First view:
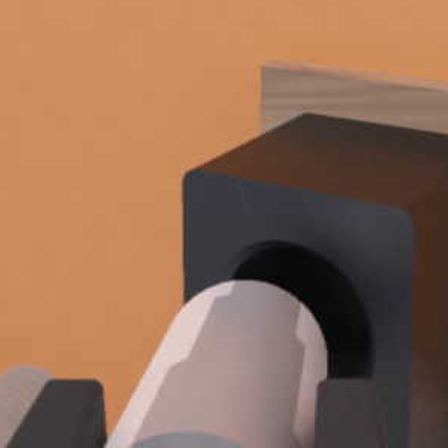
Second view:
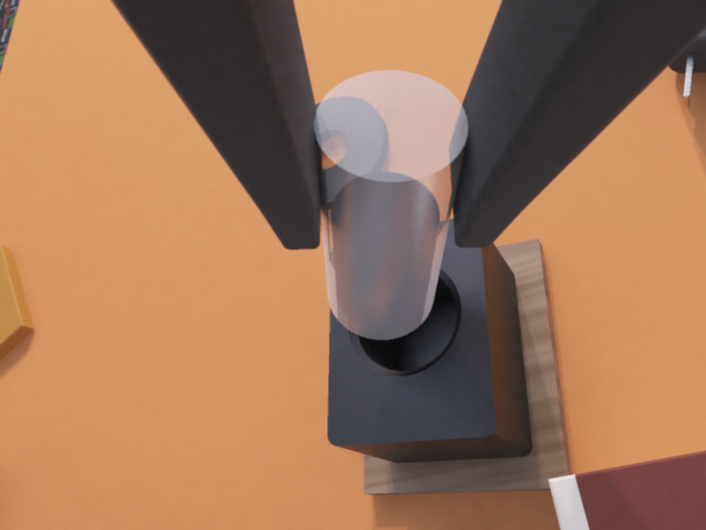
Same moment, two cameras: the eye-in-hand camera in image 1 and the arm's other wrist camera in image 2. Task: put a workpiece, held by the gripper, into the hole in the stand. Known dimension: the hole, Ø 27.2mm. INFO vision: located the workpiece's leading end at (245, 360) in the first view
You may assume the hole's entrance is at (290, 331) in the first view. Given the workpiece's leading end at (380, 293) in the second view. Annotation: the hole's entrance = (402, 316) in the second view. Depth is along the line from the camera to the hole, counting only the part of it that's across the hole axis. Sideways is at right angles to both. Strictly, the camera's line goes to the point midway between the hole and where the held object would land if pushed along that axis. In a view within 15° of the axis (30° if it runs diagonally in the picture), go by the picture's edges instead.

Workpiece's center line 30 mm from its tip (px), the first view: (219, 444)
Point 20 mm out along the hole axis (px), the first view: (222, 388)
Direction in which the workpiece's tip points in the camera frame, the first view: [0.00, -0.01, 1.00]
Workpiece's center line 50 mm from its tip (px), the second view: (389, 146)
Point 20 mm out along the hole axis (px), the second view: (369, 289)
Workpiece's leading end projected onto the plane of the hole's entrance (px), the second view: (402, 311)
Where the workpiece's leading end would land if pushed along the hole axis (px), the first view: (289, 323)

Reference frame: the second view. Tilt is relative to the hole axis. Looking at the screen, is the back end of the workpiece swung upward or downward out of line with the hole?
upward

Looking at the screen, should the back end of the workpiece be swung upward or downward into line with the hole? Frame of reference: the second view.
downward

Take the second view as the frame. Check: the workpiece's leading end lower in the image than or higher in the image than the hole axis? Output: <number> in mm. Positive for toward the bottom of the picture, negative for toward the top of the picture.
-1.3

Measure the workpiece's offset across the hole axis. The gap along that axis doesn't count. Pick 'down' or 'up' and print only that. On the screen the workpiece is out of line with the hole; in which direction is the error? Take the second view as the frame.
up

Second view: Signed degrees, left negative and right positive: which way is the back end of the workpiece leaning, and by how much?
+25°
